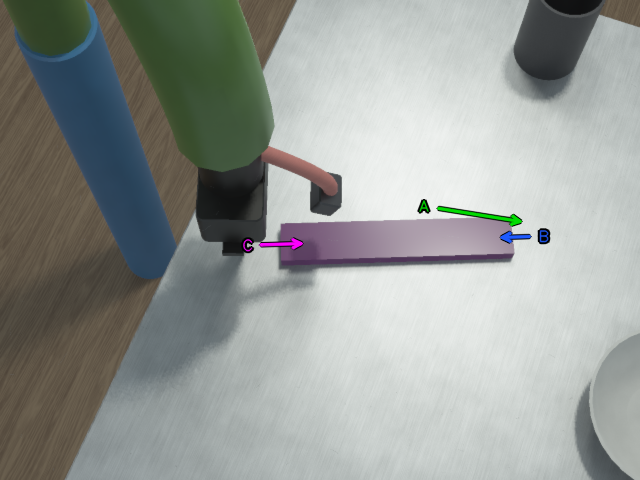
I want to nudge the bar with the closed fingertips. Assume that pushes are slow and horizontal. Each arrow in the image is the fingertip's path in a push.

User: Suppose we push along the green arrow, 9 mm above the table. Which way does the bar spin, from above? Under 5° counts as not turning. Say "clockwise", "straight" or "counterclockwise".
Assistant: straight
